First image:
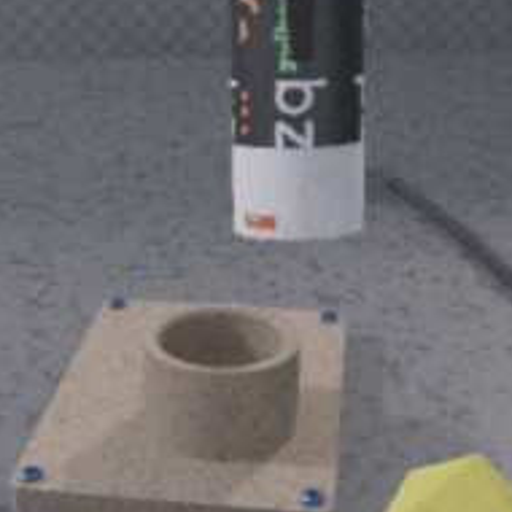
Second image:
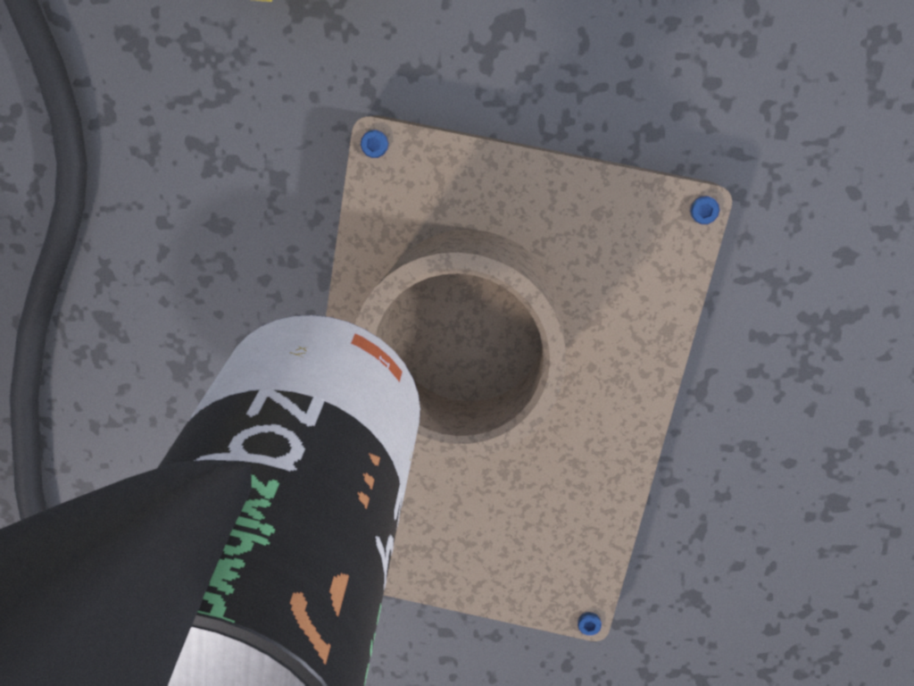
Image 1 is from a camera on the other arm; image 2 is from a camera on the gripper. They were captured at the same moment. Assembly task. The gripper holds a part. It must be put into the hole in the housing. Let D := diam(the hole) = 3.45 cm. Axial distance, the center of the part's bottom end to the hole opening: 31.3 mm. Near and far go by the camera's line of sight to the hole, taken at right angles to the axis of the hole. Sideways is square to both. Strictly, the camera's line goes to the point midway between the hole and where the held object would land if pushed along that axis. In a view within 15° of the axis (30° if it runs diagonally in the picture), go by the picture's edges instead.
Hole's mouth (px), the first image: (221, 335)
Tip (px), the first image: (298, 229)
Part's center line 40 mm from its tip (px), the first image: (297, 70)
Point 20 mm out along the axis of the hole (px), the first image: (222, 267)
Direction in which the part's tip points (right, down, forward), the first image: [0.04, 0.96, 0.28]
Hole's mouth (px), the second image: (457, 359)
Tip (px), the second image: (321, 403)
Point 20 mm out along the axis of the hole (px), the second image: (445, 394)
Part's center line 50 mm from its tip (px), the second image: (222, 643)
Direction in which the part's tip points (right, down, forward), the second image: [0.07, -0.46, 0.88]
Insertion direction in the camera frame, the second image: [0.10, -0.29, 0.95]
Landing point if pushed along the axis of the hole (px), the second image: (361, 346)
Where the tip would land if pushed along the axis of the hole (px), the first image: (293, 337)
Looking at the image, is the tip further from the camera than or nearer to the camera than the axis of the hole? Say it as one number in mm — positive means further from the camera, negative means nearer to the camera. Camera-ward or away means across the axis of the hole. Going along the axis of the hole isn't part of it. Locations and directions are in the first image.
-0.1
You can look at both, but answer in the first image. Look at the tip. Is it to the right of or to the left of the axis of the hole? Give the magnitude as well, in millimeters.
Right, 19.5 mm
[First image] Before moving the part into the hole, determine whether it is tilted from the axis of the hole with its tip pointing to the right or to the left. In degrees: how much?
Right, 3°
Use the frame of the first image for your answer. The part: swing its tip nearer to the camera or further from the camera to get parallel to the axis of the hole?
Further
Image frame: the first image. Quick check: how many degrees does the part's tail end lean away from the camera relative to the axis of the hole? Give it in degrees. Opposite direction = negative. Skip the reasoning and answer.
10
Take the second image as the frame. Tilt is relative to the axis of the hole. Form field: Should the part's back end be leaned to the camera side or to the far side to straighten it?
The back end should be leaned 9° to the camera side.
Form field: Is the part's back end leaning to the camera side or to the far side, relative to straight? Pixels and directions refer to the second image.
The back end leans 9° to the far side.
